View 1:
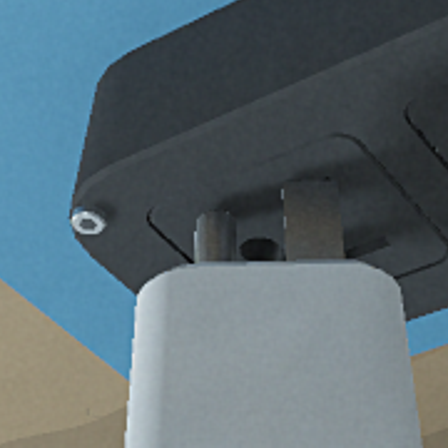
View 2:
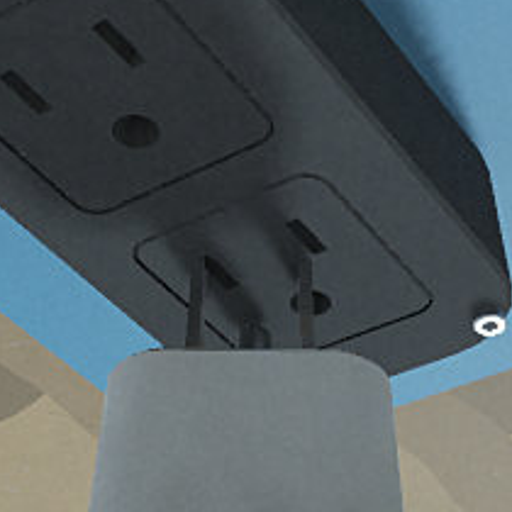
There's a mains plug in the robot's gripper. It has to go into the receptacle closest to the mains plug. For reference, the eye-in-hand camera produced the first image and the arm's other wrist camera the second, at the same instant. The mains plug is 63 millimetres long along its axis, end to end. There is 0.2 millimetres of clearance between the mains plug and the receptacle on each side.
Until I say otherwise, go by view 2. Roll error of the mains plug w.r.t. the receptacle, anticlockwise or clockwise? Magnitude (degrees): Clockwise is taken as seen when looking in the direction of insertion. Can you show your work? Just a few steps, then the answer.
Across its tip, its midline runs from [195, 302] to [310, 304]
Matched to the receptacle, that would run from [205, 323] to [301, 282]
So it's rolled about 33° clockwise
=> Clockwise, 33°

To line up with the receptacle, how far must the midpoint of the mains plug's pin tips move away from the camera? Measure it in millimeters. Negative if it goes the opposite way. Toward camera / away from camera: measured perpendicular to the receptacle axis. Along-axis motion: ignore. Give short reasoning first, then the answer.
View 2: tip at [252, 303], receptacle at [284, 278]
View 1: tip at [265, 218], receptacle at [300, 235]
Let g be the gap along the axis, d the offset away from view 2's camera, and s the offset to the right in view 2
s ≈ -3.9 mm
In view 2 it looks 3.1 mm out along the axis: 0.8 g + 0.6 d + 0.01 s = 3.1
In view 1 it looks -4.2 mm across the axis (right is positive): -1.0 d - 0.02 s = -4.2
Solving: g = 0.7 mm, d = 4.3 mm
=> -4.3

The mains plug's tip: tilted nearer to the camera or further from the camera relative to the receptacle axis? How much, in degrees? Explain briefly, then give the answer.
Tip at [252, 303]
20 mm back along its center line: [249, 455]
If it were straight, that would be at [247, 461]
The difference has a component of 5.8 px nearer to the camera
At about 4.93 px/mm, that's 5.8 / 4.93 = 1.2 mm
Its tail end leans asin(1.2 / 20) = 3° that way, so its tip points further from the camera
=> Further, 3°

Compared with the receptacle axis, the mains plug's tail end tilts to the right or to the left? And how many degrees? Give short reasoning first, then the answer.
Tip at [252, 303]
20 mm back along its center line: [249, 455]
If it were straight, that would be at [247, 461]
The difference has a component of 1.3 px to the right
At about 9.24 px/mm, that's 1.3 / 9.24 = 0.1 mm
Its tail end leans asin(0.1 / 20) = 0° that way
=> 0°

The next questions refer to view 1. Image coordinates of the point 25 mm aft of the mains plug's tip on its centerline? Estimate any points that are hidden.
[271, 426]

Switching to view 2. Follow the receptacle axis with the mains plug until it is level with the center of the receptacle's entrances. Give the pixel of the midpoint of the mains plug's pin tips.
[252, 298]

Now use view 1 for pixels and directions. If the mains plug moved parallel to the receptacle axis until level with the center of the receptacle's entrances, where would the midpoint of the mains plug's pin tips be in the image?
[265, 213]
